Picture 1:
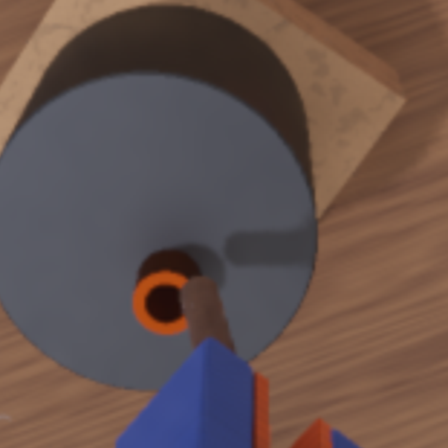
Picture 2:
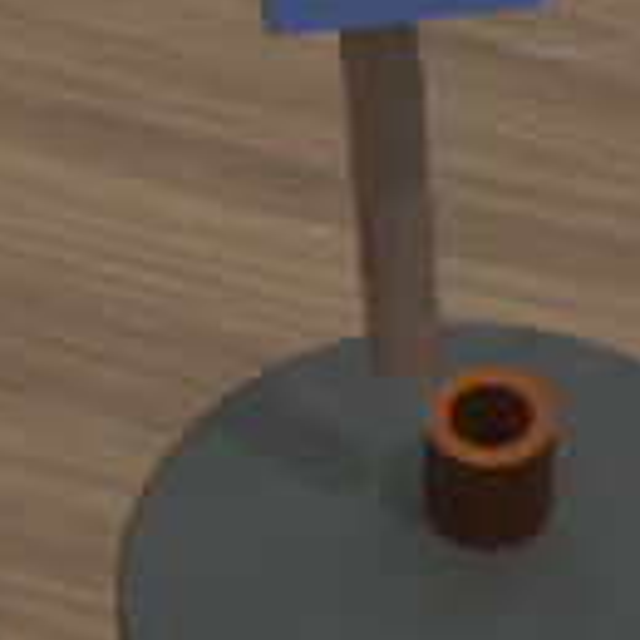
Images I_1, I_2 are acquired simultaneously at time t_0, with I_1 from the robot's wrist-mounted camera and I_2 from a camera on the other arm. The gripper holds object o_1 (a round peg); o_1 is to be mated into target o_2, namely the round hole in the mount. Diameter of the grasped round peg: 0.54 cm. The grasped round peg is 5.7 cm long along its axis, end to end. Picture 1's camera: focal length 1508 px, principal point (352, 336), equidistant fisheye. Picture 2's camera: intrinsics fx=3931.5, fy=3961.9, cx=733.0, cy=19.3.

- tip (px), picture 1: (199, 293)
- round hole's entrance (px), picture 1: (166, 303)
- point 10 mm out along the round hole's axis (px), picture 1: (161, 333)
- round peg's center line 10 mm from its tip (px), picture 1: (208, 328)
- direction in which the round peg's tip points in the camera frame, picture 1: [-0.21, -0.48, 0.85]
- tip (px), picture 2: (406, 364)
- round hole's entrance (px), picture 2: (490, 415)
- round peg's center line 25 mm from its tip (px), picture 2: (381, 68)
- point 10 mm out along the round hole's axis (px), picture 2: (492, 318)
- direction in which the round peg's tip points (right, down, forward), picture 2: [0.02, 0.84, 0.54]
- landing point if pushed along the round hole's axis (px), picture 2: (406, 409)
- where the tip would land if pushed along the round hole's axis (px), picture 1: (200, 281)
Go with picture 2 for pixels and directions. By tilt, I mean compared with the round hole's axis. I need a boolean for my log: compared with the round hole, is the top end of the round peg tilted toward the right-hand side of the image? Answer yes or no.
no
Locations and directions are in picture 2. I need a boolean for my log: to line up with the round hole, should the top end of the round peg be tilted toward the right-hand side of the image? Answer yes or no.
yes
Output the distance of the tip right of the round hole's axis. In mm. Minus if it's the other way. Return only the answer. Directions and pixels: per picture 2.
-6.0
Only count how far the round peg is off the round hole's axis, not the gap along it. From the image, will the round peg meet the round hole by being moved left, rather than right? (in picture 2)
No
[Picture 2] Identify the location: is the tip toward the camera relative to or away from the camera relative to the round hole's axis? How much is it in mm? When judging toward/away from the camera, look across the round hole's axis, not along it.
away, 0.5 mm
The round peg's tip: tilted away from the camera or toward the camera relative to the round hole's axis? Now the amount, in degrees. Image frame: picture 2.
toward, 9 degrees
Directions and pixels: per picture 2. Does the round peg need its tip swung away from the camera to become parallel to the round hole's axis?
yes
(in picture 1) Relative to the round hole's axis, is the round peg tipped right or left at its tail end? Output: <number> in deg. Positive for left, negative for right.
-9
